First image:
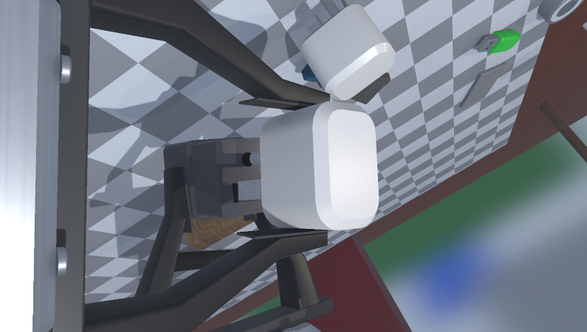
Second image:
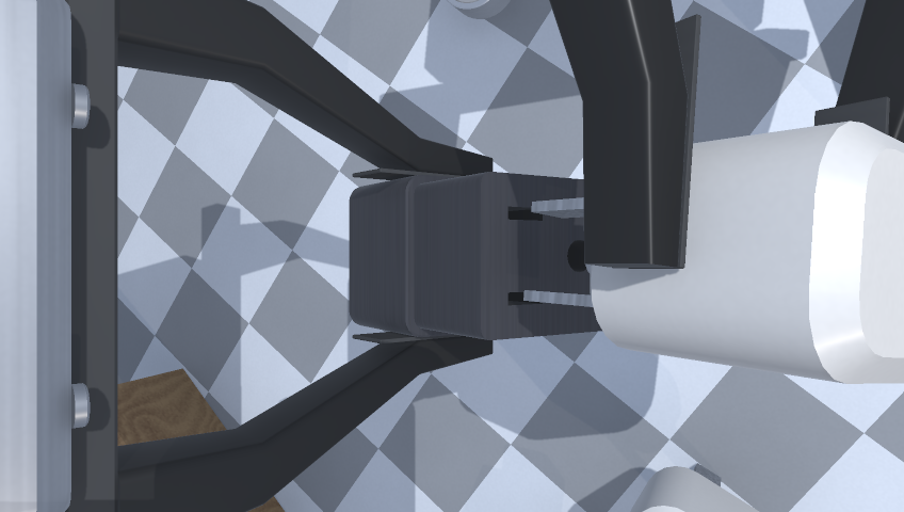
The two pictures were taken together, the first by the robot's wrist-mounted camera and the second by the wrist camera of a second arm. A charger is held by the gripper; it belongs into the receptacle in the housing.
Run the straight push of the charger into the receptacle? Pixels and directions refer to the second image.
Not yet. Swing the charger's tail end 3° to the near side, pivoting on its tip. Roll it 6° counterclockwise, as seen from its tail end. Then guide it straight in.
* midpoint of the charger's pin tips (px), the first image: [255, 175]
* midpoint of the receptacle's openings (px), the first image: [249, 176]
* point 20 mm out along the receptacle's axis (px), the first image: [283, 175]
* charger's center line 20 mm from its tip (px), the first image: [290, 171]
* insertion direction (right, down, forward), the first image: [-0.62, 0.04, 0.79]
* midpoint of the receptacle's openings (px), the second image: [551, 255]
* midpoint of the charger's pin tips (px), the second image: [566, 257]
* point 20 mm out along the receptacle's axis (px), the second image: [655, 255]
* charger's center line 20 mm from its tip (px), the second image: [681, 258]
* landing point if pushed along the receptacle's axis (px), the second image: [551, 256]
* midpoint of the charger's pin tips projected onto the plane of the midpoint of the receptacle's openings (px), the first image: [249, 175]
